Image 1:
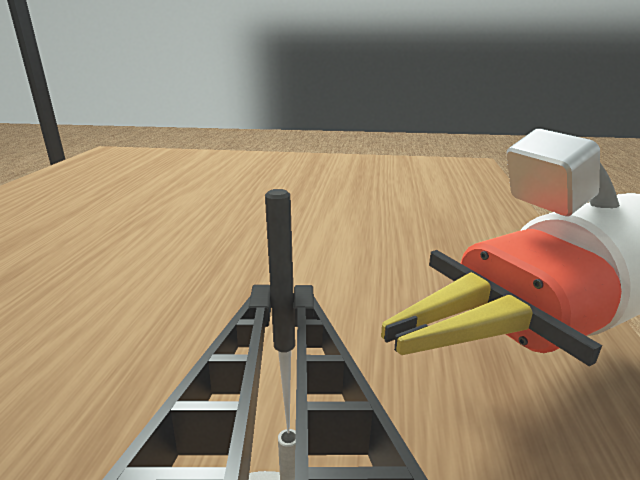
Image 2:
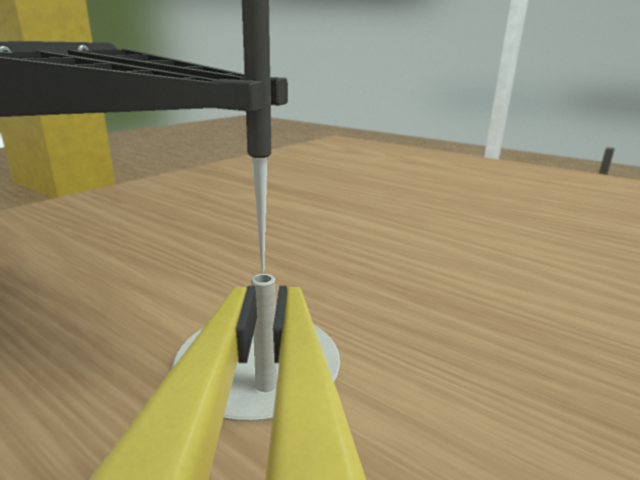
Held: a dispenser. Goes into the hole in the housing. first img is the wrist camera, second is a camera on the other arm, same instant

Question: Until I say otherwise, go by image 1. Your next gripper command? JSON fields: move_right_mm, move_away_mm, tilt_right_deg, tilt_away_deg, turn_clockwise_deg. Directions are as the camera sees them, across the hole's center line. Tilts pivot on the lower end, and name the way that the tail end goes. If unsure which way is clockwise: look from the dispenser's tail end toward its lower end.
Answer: {"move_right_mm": 0.0, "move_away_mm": 0.0, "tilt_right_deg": 0, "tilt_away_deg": 0, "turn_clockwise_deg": 0}
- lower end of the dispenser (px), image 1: x=288, y=432
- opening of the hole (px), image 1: x=288, y=436
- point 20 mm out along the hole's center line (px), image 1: x=287, y=401
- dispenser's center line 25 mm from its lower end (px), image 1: x=286, y=386
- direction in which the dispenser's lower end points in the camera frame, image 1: [0.01, 0.90, 0.43]
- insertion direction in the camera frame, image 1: [0.01, 0.90, 0.43]
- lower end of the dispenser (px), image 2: x=262, y=272
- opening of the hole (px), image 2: x=263, y=278
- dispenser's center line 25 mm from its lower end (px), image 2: x=261, y=209
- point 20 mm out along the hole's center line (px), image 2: x=261, y=230
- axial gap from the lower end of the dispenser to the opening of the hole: 3 mm
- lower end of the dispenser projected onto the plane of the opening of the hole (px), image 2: x=262, y=278
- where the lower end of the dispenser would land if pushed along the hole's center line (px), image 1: x=288, y=437

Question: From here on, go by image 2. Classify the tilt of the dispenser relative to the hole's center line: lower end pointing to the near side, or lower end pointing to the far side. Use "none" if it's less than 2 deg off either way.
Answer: none

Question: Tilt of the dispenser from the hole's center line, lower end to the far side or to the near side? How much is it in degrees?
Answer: 0.1 deg to the near side
